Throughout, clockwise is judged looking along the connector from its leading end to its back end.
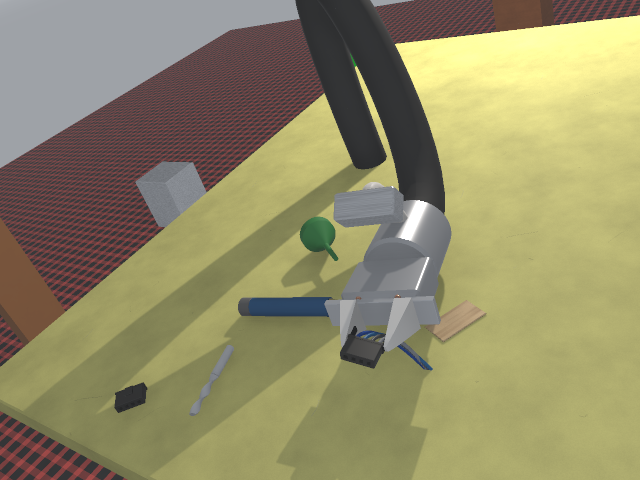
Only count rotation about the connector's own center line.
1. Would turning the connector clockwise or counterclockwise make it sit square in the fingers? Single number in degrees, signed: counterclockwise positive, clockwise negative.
17

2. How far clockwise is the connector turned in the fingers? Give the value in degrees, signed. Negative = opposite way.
17
